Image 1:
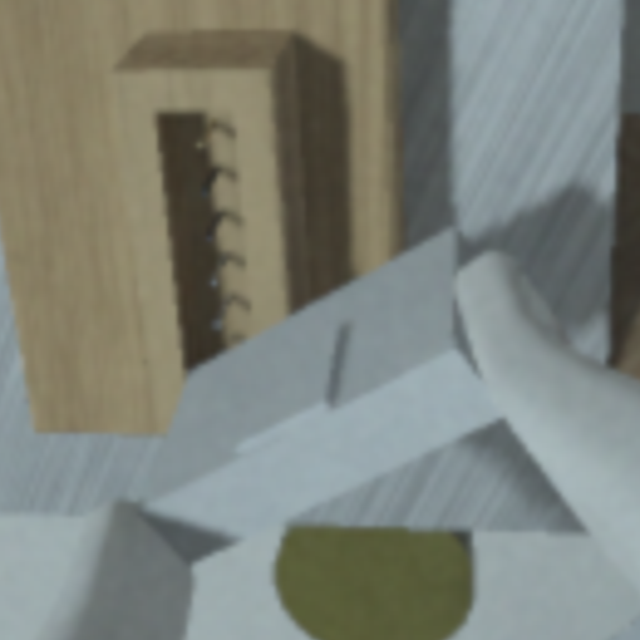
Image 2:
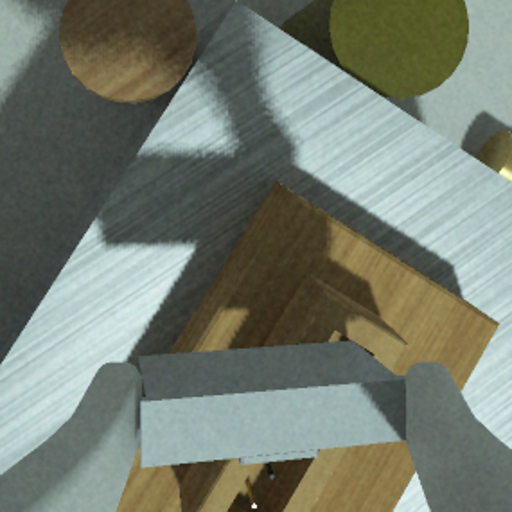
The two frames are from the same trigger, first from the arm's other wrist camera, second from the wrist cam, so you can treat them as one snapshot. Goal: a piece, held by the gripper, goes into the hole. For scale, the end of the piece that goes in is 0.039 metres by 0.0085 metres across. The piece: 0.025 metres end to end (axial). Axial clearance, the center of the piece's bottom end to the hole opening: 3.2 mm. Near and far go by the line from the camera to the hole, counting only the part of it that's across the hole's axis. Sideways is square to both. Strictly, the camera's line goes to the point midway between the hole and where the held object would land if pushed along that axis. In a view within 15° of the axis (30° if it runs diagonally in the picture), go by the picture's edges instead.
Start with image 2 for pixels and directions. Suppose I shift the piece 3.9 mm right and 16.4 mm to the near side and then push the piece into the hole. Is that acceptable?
Not yet. That move goes the wrong way. Tilt the piece's rear end 4 degrees left and 3 degrees to the far side, pivoting on its leading end. Turn it 57 degrees counterclockwise, as seen from its rear end. Move the piece 3.9 mm right and 16.4 mm to the far side. Then guide it straight in.

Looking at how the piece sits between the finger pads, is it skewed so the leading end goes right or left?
left
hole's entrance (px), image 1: (209,266)
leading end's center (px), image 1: (337,326)
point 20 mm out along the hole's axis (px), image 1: (170,350)
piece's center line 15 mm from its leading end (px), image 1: (322,405)
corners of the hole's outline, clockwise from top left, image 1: (154,110), (233,110), (258,407), (187,406)
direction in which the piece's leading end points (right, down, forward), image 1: [0.12, -0.47, 0.87]
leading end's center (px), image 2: (248,372)
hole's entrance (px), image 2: (299,437)
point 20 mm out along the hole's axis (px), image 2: (324,494)
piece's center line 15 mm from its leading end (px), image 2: (266,399)
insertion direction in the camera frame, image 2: [-0.17, 0.03, 0.99]
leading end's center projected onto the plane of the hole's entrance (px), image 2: (246,365)
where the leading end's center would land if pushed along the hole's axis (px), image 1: (340,313)
